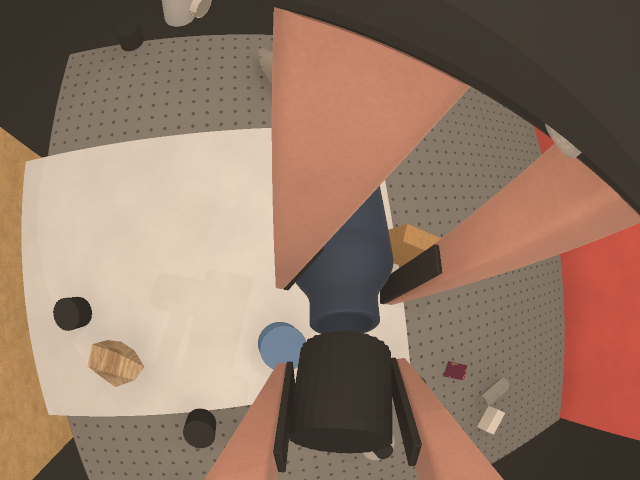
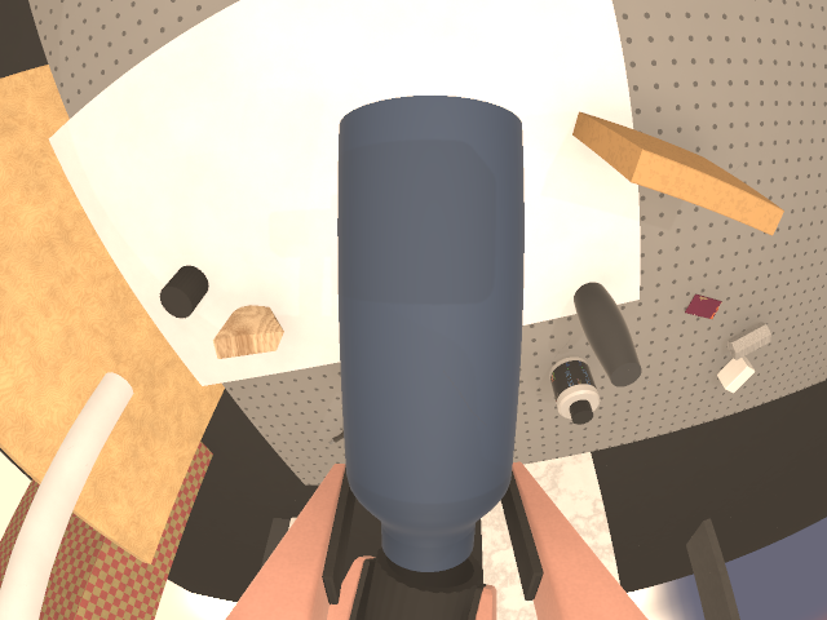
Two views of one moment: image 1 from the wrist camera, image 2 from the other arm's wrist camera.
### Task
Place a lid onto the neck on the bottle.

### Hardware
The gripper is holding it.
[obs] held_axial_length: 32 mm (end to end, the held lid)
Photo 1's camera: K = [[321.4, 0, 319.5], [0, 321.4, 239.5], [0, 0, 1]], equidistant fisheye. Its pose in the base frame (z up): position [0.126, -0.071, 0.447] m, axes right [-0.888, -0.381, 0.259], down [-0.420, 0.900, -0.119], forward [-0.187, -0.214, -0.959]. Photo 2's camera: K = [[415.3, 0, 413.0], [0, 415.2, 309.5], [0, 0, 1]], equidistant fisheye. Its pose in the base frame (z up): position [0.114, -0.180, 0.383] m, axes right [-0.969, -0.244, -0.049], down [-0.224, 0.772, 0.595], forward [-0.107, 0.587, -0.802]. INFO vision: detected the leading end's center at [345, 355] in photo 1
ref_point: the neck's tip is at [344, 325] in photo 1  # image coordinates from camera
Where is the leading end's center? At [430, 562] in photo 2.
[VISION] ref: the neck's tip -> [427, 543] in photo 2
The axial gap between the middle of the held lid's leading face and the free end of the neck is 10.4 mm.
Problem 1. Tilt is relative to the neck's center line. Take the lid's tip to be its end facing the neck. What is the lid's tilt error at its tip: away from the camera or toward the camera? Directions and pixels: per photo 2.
The tip is off by 11° away from the camera.
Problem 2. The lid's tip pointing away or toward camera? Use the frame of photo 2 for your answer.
away
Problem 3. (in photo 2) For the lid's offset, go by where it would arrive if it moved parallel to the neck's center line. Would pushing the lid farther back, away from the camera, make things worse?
Yes
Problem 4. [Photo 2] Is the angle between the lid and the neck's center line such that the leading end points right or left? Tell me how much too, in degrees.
Right, 10°
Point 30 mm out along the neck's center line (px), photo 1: [348, 408]
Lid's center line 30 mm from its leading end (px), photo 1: [339, 437]
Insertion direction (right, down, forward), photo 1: [-0.01, -0.80, 0.60]
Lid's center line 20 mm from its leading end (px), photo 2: [417, 612]
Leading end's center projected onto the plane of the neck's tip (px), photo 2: [431, 536]
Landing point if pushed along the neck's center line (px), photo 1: [344, 328]
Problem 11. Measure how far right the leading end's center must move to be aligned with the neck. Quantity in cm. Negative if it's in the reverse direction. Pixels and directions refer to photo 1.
0.03
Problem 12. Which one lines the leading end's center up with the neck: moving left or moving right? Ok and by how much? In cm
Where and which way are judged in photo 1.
Right, 0.03 cm
